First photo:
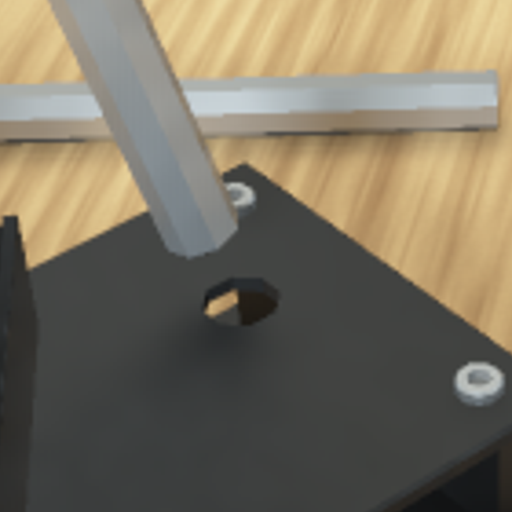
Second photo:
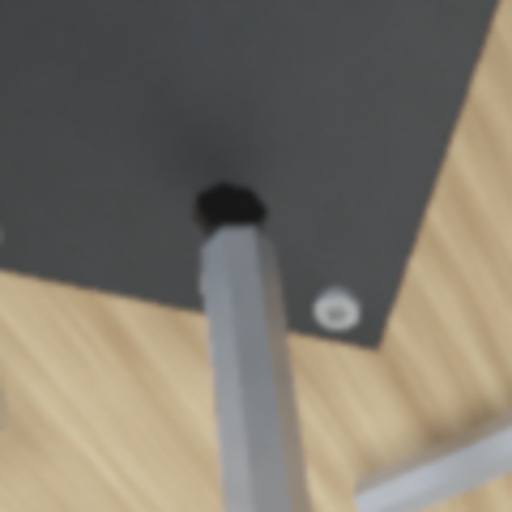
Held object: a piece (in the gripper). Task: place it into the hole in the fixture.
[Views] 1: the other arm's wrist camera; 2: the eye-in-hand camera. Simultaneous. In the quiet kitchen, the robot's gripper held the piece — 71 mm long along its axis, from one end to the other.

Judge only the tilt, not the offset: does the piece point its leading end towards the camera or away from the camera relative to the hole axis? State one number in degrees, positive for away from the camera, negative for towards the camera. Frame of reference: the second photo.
12
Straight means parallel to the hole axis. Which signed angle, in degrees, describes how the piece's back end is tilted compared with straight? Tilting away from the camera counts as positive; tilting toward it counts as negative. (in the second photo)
-12°
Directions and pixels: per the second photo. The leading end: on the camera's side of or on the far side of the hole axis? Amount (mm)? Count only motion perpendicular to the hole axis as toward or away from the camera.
2.3 mm to the camera's side
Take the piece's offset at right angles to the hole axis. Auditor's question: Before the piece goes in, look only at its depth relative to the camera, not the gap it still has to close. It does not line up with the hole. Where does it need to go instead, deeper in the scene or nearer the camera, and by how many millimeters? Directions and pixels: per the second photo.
Deeper in the scene, 2.3 mm
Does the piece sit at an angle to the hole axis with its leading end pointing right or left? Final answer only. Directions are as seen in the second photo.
left
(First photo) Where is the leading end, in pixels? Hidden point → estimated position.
(203, 233)
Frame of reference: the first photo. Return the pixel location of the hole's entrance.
(241, 300)
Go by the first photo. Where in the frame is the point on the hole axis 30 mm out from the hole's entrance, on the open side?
(211, 18)
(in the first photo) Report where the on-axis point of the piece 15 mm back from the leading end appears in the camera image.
(142, 101)
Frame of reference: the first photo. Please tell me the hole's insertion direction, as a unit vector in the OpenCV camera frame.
[0.04, 0.76, 0.64]
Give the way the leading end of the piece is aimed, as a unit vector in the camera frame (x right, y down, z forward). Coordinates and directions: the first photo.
[0.30, 0.71, 0.64]
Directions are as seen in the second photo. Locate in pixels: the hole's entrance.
(230, 213)
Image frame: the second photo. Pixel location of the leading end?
(237, 258)
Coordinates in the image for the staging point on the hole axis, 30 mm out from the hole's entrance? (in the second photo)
(188, 456)
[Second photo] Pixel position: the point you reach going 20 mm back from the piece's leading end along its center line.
(253, 390)
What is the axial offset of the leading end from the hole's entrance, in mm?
8.2
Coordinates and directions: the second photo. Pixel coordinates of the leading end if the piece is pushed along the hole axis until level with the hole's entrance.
(248, 196)
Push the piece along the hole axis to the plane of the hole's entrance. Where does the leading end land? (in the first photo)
(212, 305)
